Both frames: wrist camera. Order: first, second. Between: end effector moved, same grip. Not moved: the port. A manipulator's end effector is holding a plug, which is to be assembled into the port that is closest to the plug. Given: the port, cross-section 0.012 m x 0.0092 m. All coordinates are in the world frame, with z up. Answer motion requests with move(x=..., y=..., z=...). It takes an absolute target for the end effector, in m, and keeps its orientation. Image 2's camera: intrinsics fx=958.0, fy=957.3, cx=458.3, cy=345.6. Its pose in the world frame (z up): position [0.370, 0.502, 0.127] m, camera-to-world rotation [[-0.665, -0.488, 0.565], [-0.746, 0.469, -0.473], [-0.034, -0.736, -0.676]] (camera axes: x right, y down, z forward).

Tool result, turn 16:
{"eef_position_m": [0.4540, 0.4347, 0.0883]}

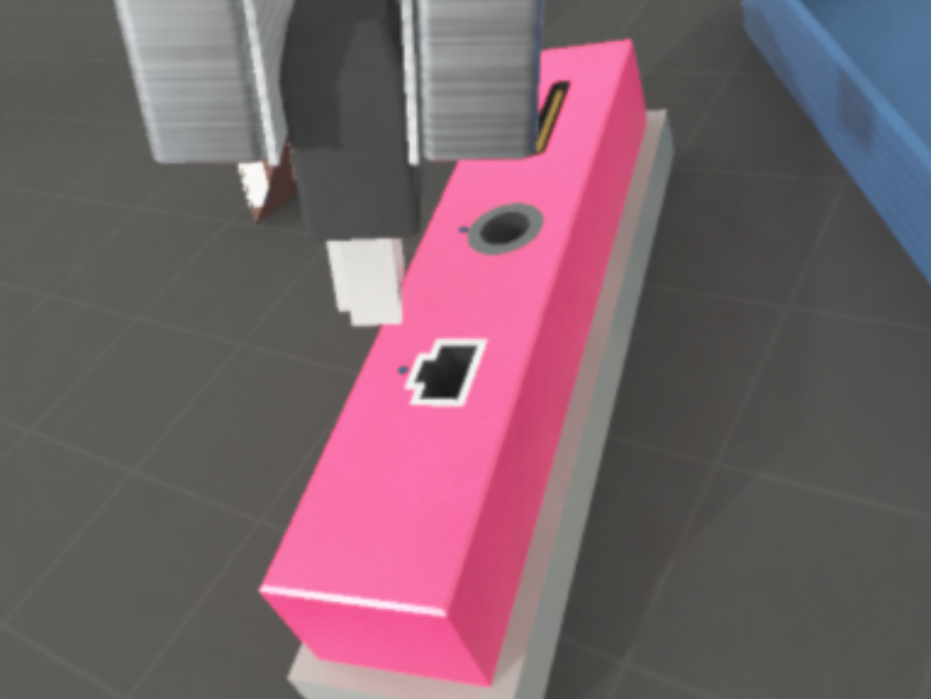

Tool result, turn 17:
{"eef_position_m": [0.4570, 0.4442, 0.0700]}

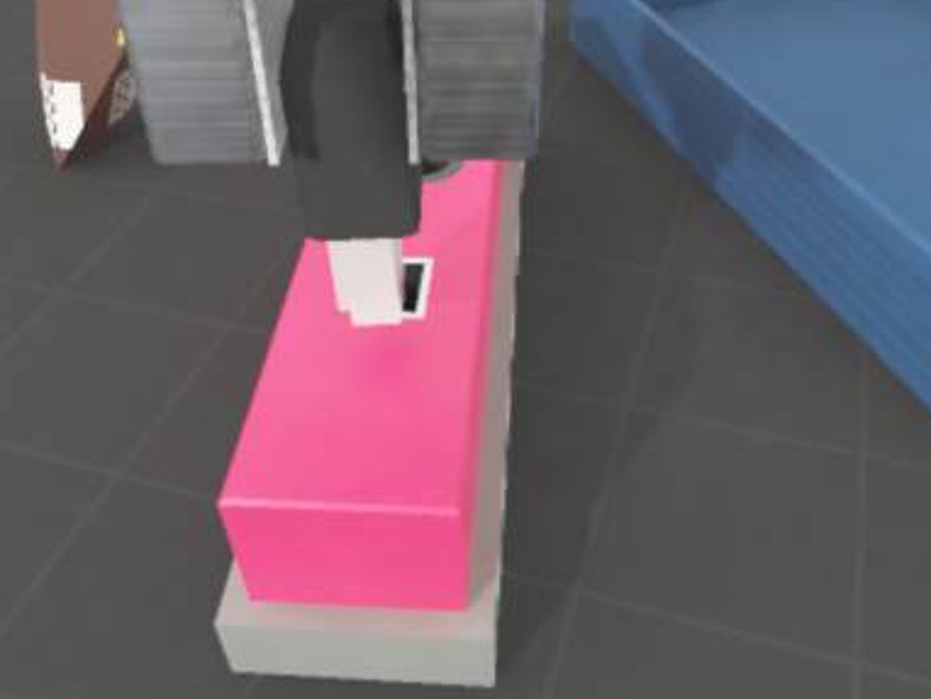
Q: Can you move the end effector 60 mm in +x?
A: move(x=0.5170, y=0.4442, z=0.0700)
